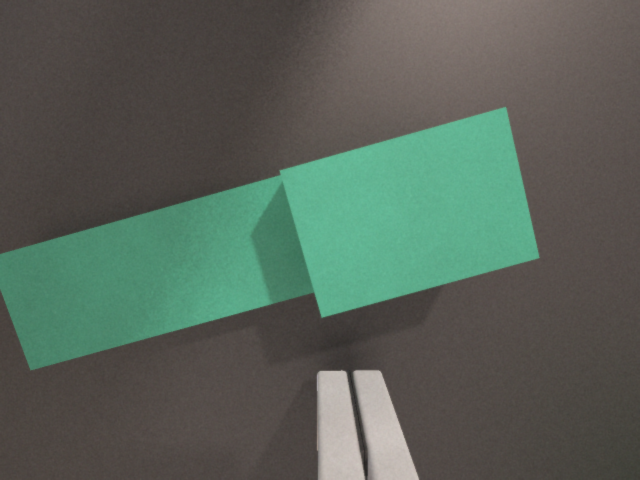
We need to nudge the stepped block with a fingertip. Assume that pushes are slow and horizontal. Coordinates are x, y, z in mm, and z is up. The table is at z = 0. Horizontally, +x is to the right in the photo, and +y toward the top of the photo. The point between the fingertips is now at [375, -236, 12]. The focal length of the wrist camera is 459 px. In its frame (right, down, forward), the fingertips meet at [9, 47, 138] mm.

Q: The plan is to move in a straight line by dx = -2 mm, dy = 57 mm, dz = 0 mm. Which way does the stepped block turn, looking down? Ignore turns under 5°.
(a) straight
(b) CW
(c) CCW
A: c
